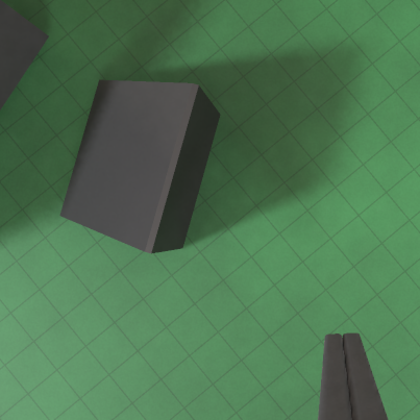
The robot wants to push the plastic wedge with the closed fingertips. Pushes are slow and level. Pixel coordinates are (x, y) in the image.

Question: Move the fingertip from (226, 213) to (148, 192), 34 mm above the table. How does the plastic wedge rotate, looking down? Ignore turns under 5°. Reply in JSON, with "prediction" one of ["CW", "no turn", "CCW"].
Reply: {"prediction": "CW"}
